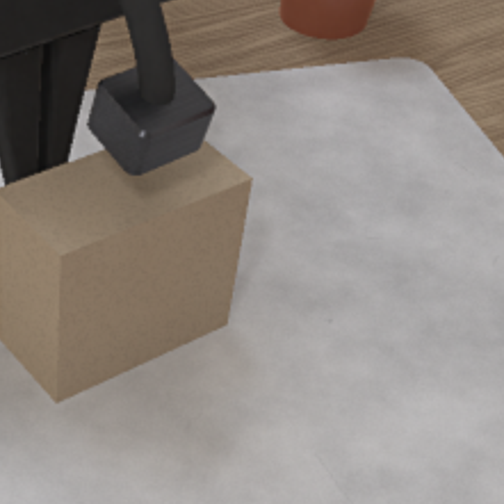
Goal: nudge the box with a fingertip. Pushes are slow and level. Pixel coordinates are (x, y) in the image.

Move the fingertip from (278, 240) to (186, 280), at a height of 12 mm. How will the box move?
It slides along with almost no turn.
